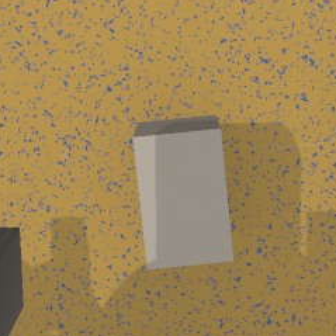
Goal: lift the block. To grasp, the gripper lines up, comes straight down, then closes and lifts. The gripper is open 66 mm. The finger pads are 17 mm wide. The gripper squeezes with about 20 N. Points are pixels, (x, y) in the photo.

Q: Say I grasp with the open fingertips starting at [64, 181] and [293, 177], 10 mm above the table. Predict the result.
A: It's held firmly, and lifts cleanly.
